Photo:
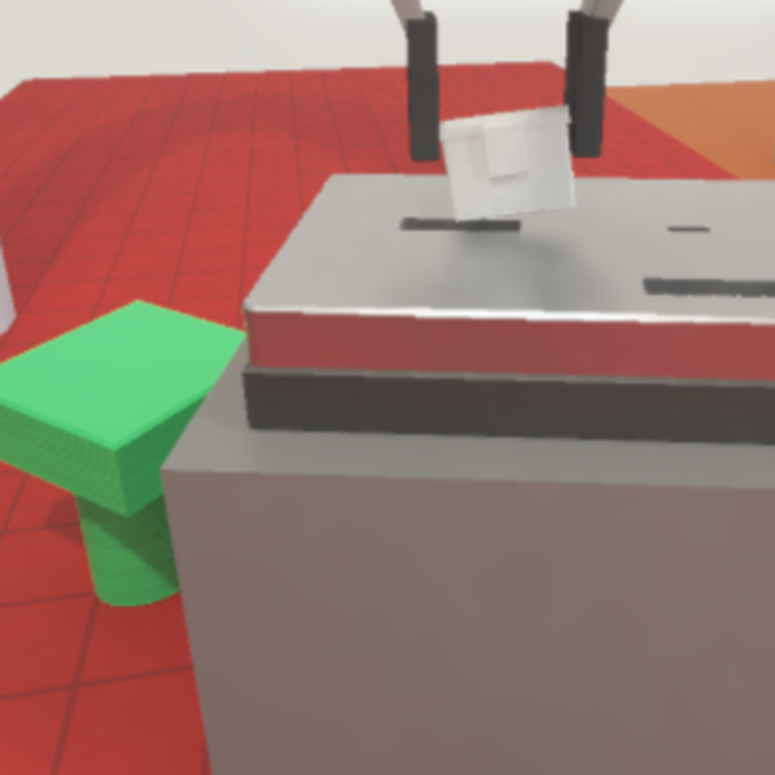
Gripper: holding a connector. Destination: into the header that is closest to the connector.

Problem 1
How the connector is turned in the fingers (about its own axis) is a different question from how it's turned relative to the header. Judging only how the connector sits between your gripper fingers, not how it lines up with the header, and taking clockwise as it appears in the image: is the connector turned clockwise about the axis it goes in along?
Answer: Yes
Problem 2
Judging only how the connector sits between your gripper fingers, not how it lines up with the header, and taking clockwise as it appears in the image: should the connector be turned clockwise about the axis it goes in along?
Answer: No
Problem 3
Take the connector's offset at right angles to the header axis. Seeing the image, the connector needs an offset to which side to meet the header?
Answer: The left
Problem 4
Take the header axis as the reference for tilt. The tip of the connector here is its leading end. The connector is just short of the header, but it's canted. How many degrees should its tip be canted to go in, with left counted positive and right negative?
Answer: +8.6°
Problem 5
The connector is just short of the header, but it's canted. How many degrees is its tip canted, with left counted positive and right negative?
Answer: -8.6°
